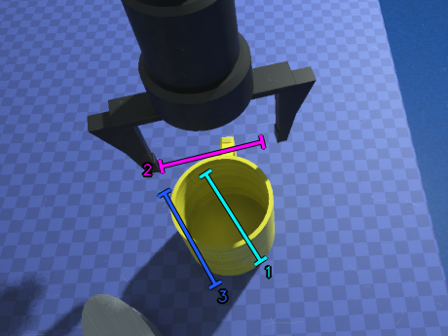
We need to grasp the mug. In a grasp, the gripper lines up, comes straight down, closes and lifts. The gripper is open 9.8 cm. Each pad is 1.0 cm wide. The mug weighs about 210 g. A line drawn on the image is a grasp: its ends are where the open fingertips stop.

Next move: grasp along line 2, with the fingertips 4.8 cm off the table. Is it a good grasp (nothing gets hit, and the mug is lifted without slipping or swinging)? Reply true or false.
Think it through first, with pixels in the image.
Open fingertips: (161, 166) and (262, 141)
Way in: clear.
The fingers overlap it by 1.7 cm from their tips.
Width at the pads: 1.2 cm
Once gripped, the pads press on it head-on.
Weight: about 210 g
Center of mass: (228, 214), 5.8 cm horizontally from the middle of where it's gripped
The pads can hold that.
Answer: true
